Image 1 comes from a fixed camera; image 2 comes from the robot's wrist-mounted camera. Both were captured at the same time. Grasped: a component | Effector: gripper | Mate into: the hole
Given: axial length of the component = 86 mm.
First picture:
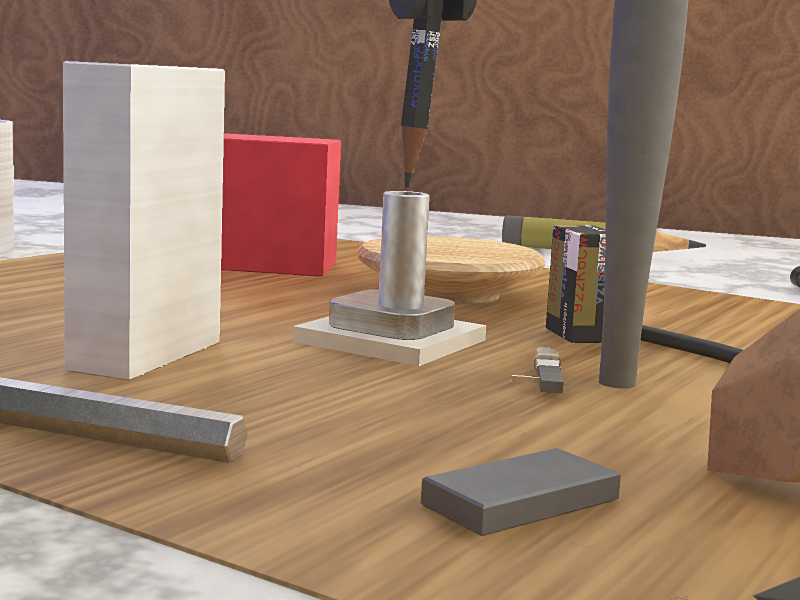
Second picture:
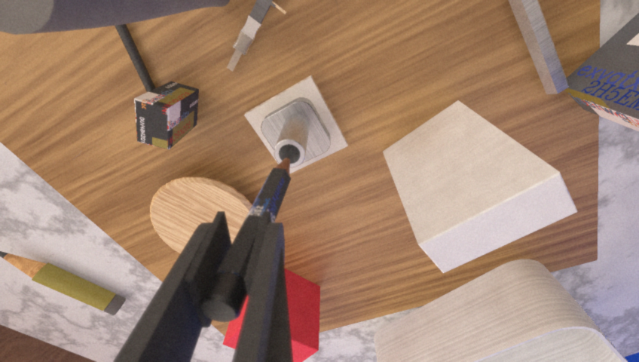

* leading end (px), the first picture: [406, 187]
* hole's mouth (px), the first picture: [406, 193]
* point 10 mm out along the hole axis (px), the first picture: [408, 164]
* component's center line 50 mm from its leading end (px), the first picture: [424, 42]
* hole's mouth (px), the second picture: [289, 154]
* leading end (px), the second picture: [289, 156]
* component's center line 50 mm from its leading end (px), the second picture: [260, 219]
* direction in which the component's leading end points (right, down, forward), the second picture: [0.11, -0.52, 0.85]
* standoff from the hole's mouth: 2.0 mm
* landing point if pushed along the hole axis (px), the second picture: [289, 154]
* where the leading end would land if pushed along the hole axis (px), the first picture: [406, 193]
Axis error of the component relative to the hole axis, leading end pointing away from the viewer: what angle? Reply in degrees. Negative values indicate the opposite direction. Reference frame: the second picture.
-2
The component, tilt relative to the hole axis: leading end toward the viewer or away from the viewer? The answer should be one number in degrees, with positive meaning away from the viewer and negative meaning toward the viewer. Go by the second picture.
-2
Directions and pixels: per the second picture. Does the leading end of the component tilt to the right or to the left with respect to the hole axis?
right
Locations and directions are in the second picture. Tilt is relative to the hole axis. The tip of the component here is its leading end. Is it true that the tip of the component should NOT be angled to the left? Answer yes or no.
no
